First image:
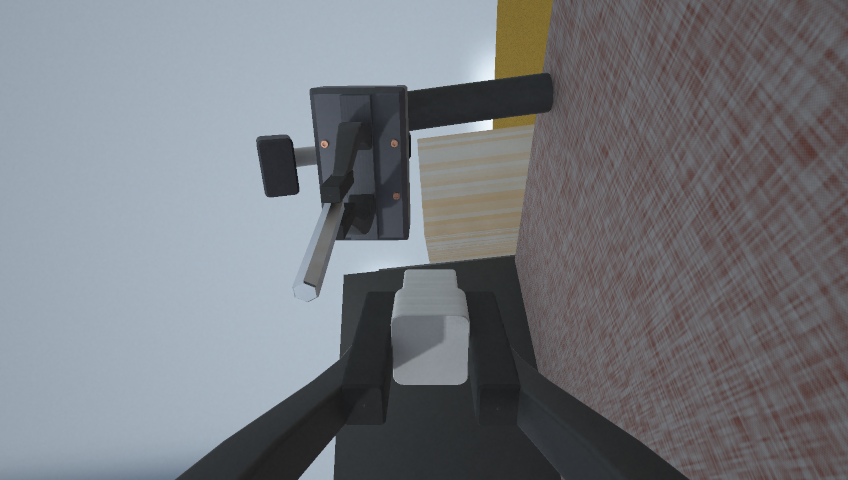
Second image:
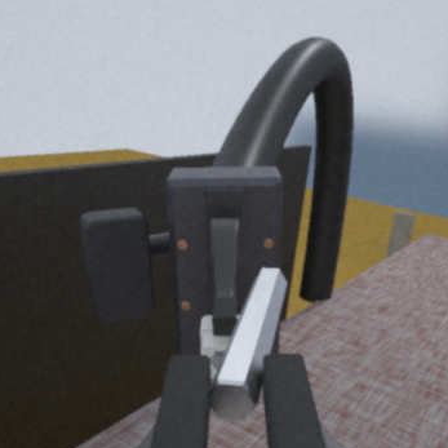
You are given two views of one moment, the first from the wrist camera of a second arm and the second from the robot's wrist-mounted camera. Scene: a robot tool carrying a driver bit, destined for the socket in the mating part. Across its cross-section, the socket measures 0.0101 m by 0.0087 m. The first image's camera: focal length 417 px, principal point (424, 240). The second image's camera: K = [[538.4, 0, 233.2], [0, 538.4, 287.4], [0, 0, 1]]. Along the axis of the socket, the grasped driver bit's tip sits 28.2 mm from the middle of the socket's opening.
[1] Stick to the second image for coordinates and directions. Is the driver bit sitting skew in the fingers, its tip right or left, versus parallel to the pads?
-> Right
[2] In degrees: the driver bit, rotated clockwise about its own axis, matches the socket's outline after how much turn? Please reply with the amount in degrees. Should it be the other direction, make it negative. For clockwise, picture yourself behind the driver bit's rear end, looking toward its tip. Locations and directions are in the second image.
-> 0
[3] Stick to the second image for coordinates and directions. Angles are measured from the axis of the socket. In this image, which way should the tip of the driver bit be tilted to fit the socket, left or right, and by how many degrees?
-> Left, 10 degrees
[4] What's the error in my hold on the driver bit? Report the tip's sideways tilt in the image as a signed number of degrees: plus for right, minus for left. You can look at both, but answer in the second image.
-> 10°
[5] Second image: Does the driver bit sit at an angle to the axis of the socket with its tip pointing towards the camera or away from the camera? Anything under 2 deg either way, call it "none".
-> Away
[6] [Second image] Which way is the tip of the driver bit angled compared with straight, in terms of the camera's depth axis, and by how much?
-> Away from the camera, 3°
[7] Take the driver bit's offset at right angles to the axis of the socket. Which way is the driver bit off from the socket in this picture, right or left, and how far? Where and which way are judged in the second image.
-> Right, 16.9 mm
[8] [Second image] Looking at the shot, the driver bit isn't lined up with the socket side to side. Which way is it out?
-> Right
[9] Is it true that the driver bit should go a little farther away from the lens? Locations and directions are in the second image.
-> Yes
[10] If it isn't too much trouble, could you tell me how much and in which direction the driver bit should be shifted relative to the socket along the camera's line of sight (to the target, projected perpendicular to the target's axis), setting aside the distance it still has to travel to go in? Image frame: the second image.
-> 41.6 mm away from the camera
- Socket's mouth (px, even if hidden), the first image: (430, 294)
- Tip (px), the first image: (305, 292)
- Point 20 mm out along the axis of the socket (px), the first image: (430, 262)
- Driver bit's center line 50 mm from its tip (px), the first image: (329, 220)
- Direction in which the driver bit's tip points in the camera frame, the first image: [0.02, 0.53, -0.85]
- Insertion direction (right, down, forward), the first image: [-0.01, 0.37, -0.93]
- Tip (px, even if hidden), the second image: (270, 281)
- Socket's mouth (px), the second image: (223, 362)
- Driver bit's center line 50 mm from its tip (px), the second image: (244, 361)
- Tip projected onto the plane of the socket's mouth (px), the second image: (264, 251)
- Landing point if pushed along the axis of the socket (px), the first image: (277, 342)
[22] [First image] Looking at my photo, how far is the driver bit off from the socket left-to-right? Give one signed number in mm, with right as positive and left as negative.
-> -35.2 mm
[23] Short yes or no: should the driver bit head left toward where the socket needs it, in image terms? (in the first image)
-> No
